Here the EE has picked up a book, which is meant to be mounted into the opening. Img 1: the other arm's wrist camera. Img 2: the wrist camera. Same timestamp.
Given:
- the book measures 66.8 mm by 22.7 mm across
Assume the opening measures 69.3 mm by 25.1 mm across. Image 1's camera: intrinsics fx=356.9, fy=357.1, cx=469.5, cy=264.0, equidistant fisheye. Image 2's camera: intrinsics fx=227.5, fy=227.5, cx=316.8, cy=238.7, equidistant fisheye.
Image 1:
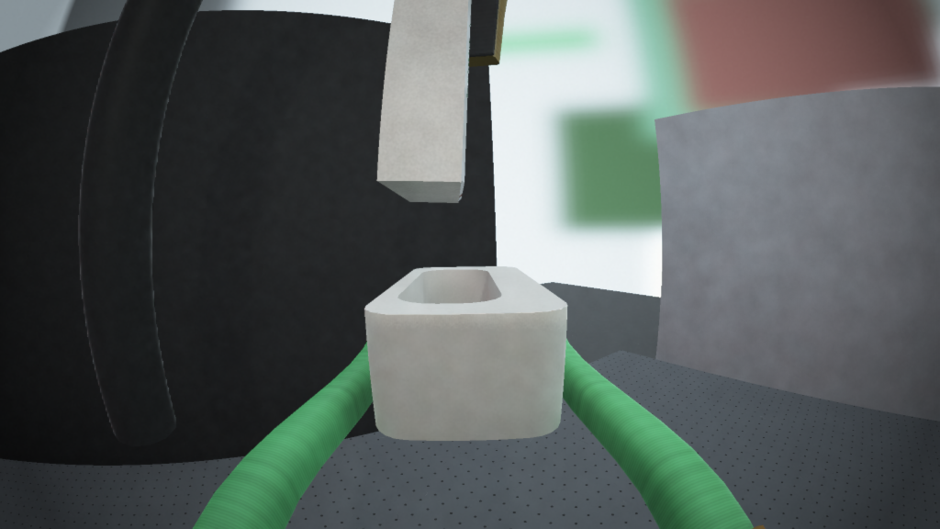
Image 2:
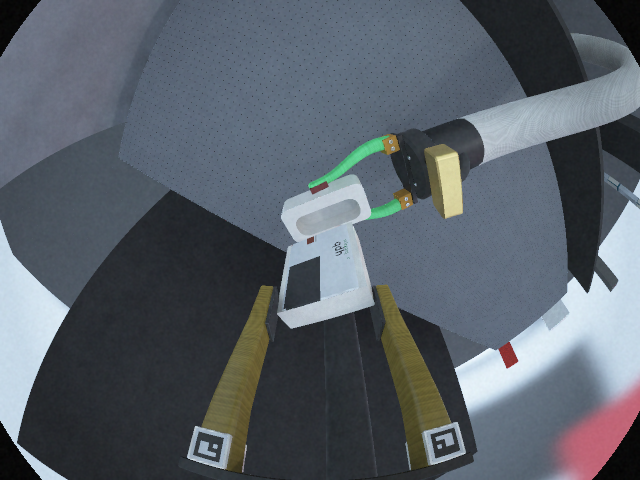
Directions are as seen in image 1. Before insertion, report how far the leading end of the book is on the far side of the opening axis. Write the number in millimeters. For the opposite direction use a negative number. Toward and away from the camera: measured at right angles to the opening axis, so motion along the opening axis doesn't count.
11
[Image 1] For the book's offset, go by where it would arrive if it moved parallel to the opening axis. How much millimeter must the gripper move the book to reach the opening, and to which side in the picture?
7 mm to the right
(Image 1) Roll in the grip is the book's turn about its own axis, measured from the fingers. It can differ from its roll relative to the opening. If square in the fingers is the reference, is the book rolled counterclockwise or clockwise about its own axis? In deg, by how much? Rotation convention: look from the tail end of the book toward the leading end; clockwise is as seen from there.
counterclockwise, 24°
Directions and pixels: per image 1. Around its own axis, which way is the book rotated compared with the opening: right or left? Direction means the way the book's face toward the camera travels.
right
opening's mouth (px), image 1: (453, 281)
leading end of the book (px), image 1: (428, 194)
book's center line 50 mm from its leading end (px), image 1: (435, 59)
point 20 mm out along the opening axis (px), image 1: (451, 216)
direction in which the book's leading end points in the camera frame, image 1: [-0.03, 1.00, 0.09]
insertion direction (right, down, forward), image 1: [0.01, 1.00, 0.09]
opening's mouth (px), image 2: (328, 217)
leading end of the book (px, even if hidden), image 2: (322, 243)
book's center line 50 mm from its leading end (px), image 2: (323, 278)
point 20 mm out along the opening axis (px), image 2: (329, 228)
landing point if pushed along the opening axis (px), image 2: (321, 227)
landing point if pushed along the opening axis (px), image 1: (430, 277)
